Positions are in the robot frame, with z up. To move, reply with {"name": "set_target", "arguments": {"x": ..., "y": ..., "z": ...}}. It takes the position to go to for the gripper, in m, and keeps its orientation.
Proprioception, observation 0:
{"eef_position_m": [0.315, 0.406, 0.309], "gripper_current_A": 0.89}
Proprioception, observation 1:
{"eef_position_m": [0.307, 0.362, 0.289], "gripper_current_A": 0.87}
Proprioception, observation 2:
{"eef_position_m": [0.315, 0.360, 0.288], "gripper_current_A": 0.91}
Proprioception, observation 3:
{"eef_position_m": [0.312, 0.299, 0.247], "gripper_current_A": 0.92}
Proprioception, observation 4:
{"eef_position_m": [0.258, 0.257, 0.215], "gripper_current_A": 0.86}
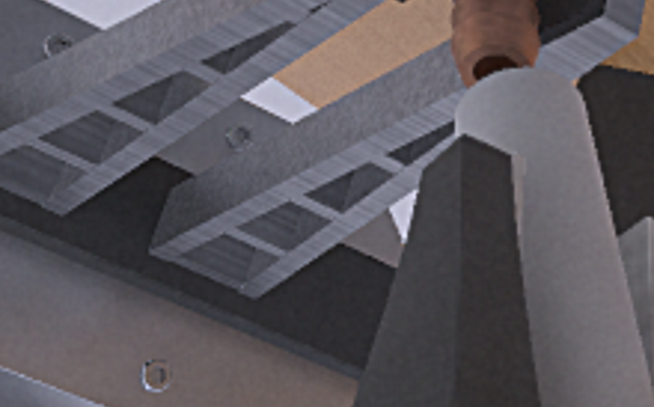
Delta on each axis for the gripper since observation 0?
[-0.057, -0.149, -0.094]

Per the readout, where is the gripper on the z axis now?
0.215 m
